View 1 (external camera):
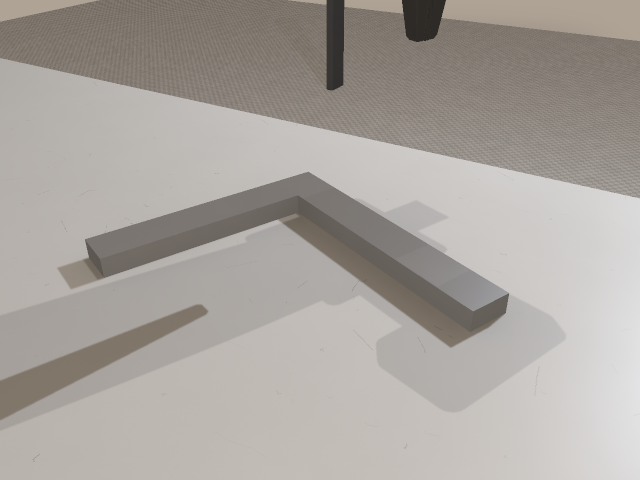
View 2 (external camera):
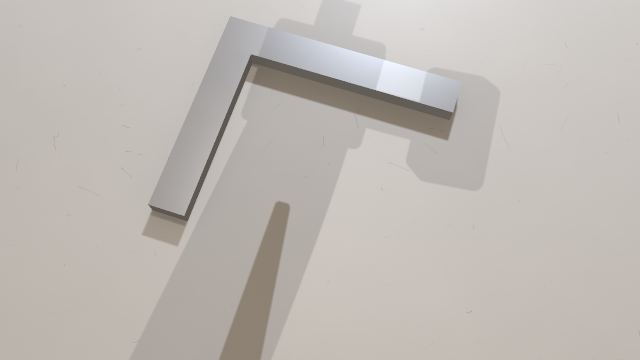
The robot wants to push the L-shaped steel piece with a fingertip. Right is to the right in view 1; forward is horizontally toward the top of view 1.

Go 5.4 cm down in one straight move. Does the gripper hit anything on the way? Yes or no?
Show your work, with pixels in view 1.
Path of the gripper's tip: (421, 39) to (413, 150)
Height above the table: 9.2 cm to 3.8 cm
Nothing is in the way.
Answer: No
